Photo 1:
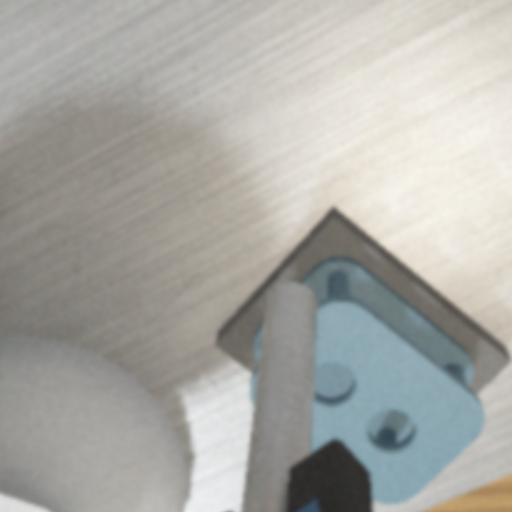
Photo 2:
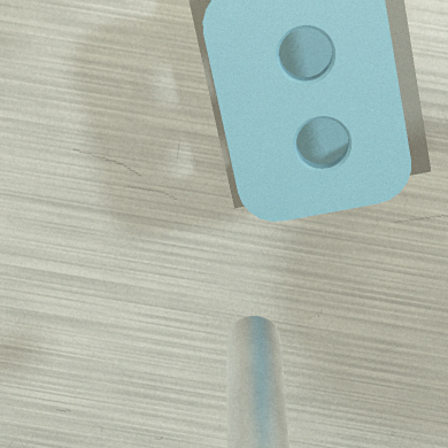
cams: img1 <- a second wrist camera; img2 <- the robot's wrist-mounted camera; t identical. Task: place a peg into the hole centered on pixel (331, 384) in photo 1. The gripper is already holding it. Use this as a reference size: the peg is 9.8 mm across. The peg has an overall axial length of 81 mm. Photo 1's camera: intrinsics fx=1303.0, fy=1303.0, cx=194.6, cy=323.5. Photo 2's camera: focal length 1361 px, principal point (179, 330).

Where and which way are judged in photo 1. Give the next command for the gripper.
Tilt the peg's tail end 3° toward the viewer, pivoting on its leading end. Move the peg 0.0078 m to the right and 0.0305 m away from the viewer. Then push it straight in.
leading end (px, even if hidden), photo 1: (292, 303)
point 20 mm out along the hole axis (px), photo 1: (332, 428)
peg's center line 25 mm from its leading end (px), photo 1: (286, 367)
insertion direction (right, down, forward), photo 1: [0.08, -0.41, 0.91]
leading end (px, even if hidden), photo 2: (253, 338)
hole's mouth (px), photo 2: (322, 144)
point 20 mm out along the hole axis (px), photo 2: (324, 176)
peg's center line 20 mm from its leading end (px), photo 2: (255, 384)
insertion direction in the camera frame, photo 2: [0.08, -0.41, 0.91]
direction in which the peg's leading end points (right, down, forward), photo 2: [0.03, -0.39, 0.92]
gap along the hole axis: 0.0264 m
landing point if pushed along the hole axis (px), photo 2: (257, 283)
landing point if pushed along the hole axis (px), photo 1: (294, 253)
